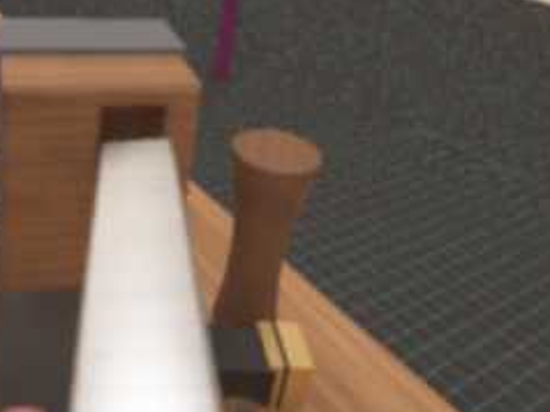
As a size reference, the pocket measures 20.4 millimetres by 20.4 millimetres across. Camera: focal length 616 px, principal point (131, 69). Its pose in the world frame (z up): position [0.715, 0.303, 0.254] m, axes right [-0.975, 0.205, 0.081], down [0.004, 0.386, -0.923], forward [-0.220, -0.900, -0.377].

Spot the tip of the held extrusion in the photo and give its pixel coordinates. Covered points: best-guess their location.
(138, 174)
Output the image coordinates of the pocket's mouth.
(132, 139)
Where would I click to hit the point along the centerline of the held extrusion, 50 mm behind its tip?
(142, 277)
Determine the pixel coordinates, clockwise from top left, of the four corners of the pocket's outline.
(102, 110), (168, 109), (161, 166), (98, 169)
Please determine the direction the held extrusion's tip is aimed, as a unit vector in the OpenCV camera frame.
[0.00, -0.24, 0.97]
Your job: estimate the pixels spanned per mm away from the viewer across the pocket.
2.8
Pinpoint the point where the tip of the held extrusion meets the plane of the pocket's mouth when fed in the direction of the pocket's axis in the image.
(124, 140)
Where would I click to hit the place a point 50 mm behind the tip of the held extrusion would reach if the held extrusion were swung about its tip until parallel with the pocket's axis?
(190, 306)
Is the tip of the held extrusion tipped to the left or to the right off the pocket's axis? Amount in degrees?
right, 8°
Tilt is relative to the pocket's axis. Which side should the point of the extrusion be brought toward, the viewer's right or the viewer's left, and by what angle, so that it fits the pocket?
The viewer's left, 8°
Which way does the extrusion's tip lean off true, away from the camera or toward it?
Away
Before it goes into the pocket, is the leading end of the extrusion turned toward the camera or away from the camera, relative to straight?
away
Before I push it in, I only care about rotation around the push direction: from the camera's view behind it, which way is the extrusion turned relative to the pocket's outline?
Counterclockwise
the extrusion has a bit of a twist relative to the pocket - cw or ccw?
ccw
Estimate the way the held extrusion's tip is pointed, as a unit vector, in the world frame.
[-0.21, -0.97, -0.14]
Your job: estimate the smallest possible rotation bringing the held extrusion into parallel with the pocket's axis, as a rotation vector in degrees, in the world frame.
[-8, 0, 12]
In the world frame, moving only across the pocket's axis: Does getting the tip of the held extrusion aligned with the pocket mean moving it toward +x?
no
